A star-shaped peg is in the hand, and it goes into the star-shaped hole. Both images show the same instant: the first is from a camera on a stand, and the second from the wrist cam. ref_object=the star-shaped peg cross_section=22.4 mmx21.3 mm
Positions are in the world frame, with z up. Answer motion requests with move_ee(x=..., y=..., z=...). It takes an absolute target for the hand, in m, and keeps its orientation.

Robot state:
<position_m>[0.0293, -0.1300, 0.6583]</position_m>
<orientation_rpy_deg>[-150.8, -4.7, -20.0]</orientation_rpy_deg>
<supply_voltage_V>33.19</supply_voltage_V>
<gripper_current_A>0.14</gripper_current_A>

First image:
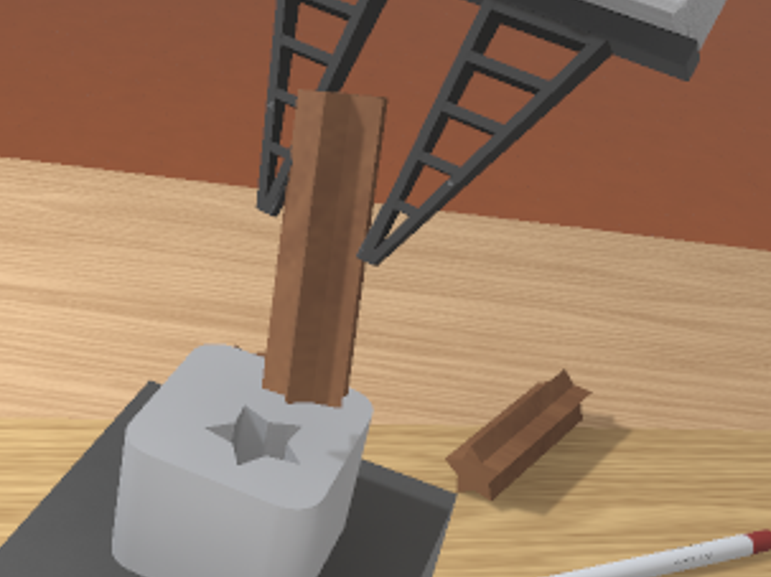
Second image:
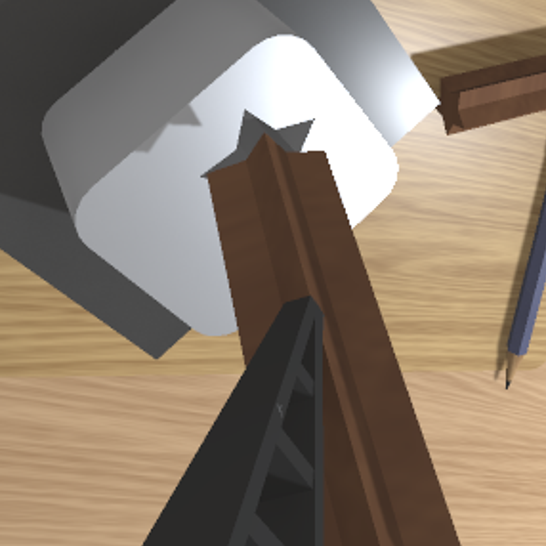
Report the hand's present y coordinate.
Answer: -0.1300 m
